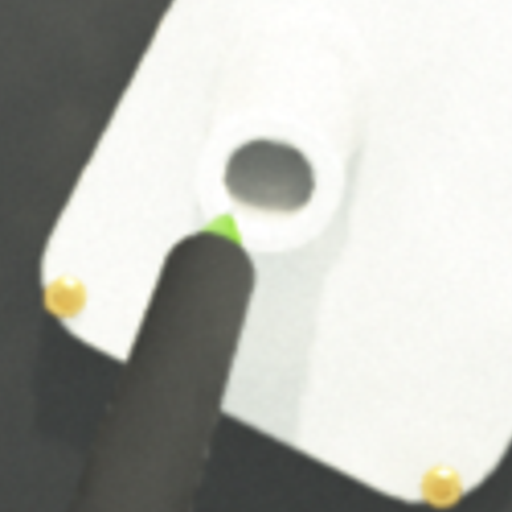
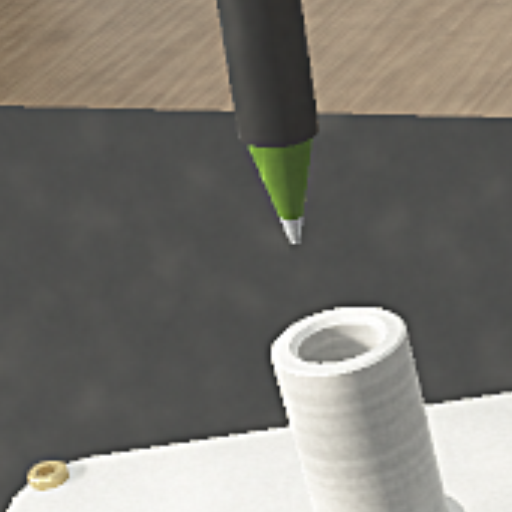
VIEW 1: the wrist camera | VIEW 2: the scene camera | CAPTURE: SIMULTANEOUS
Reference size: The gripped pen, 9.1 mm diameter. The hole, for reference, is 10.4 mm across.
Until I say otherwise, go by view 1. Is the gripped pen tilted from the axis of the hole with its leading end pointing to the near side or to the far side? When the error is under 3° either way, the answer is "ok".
near side
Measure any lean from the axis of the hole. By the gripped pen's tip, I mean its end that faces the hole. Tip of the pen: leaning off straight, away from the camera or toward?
Toward
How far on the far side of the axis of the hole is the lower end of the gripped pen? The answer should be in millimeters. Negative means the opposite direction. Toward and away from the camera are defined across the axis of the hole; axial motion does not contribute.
-2
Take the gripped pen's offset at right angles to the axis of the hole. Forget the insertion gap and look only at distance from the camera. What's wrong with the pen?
Too close to the camera.
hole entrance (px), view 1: (267, 185)
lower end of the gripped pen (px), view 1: (230, 209)
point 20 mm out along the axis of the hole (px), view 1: (249, 253)
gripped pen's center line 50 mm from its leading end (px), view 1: (139, 486)
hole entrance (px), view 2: (338, 338)
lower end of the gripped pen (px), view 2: (295, 242)
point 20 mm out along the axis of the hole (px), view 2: (301, 193)
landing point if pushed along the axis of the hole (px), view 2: (324, 354)
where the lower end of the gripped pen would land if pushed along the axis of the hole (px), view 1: (245, 159)
